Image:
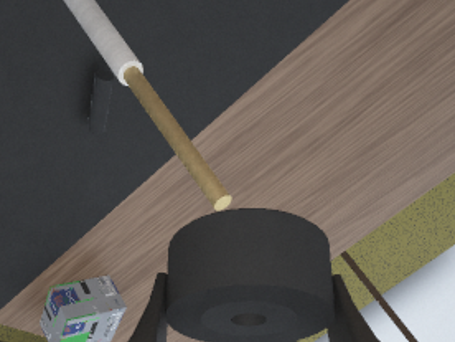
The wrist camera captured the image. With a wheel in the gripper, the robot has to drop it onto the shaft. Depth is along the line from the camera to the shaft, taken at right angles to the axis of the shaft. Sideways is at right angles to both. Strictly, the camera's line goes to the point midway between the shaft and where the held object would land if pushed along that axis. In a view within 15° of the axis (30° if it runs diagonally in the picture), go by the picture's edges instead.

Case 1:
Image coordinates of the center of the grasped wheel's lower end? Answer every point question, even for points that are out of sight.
(248,249)

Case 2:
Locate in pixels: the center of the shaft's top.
(222,203)

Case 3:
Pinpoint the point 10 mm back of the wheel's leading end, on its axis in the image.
(248,288)

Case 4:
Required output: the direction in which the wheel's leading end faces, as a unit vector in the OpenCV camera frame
[0.02, -0.92, 0.38]

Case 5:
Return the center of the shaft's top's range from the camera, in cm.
17.8 cm

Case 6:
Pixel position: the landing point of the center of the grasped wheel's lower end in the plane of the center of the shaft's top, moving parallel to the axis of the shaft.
(173,143)

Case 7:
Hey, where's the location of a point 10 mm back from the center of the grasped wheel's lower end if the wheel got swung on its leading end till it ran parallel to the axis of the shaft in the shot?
(271,282)

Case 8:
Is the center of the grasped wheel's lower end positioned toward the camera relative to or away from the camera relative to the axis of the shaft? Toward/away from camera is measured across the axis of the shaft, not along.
Toward

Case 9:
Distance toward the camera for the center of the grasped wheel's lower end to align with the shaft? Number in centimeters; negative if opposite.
-3.93

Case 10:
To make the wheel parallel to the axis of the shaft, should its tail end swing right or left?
Right

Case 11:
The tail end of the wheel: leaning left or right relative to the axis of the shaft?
Left

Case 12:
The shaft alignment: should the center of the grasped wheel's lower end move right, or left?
Right

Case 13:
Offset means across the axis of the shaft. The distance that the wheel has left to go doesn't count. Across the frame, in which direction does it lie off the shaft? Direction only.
left
